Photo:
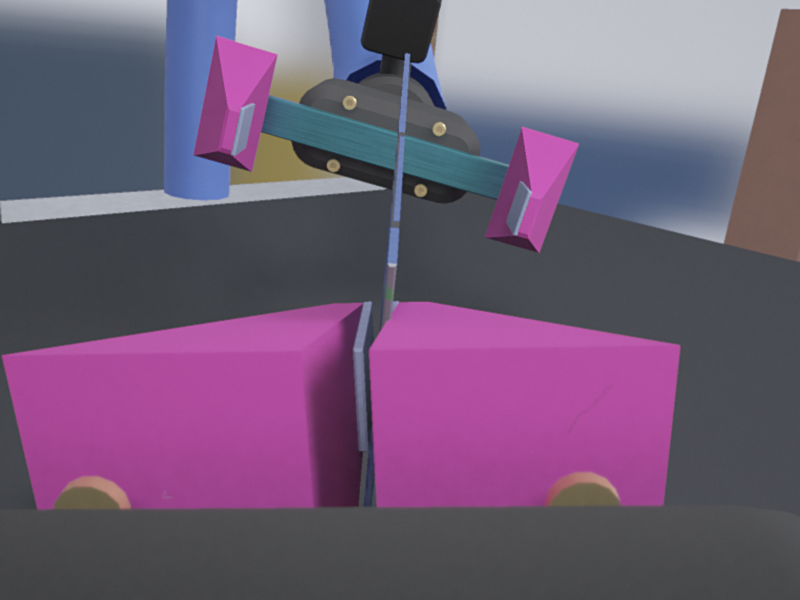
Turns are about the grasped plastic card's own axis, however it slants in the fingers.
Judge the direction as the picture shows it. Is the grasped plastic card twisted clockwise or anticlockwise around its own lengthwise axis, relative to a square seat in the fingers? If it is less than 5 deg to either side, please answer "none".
clockwise
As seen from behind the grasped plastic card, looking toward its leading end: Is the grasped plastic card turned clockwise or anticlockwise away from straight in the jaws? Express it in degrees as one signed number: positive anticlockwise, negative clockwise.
-7
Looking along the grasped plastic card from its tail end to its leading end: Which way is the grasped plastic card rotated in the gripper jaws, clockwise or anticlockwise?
clockwise
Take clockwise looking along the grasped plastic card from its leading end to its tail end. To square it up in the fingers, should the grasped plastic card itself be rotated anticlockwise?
no
